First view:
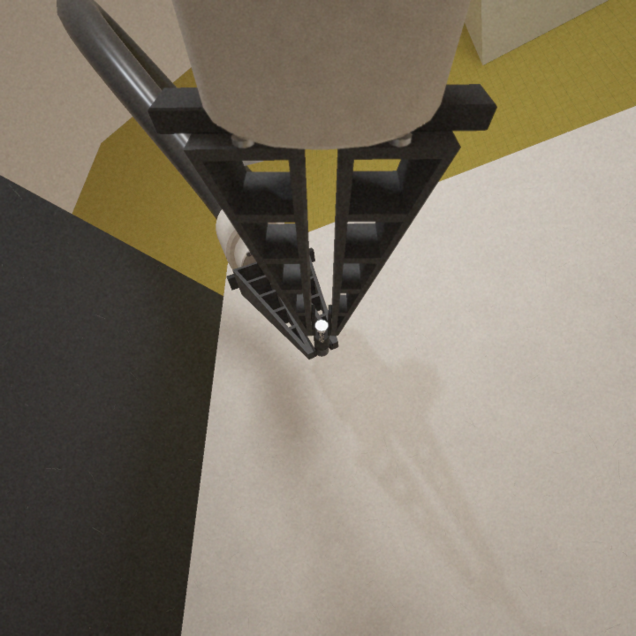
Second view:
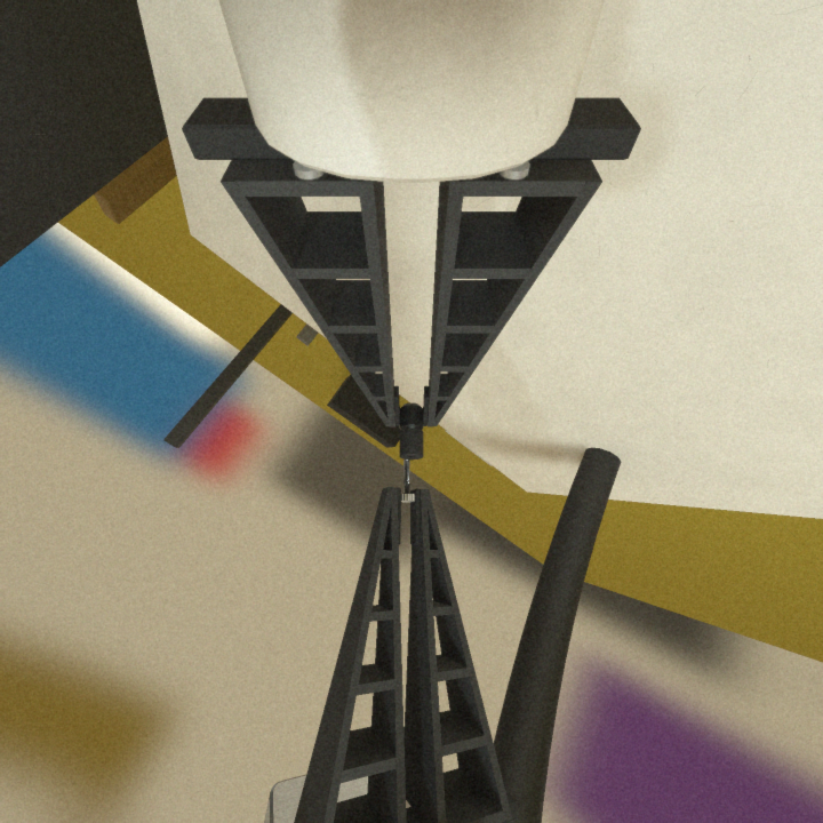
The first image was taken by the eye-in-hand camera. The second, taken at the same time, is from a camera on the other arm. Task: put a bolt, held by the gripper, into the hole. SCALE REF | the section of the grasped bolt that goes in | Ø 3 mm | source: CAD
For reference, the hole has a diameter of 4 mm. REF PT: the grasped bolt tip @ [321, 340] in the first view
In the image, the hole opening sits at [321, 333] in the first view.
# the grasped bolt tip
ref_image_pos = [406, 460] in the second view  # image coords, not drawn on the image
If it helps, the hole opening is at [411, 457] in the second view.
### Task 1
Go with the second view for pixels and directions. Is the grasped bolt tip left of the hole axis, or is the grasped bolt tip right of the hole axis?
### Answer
left

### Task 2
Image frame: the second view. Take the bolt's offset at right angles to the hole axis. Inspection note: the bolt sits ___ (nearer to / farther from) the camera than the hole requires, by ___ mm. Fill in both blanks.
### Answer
Farther from, 4.6 mm
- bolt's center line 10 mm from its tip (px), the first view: [321, 332]
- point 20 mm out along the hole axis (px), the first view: [321, 316]
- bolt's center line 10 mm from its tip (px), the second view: [406, 482]
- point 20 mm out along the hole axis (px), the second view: [411, 504]
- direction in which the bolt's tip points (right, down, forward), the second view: [0.00, -0.94, 0.33]
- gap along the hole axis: 0.2 mm
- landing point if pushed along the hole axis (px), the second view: [406, 459]
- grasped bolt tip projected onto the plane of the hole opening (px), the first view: [321, 340]
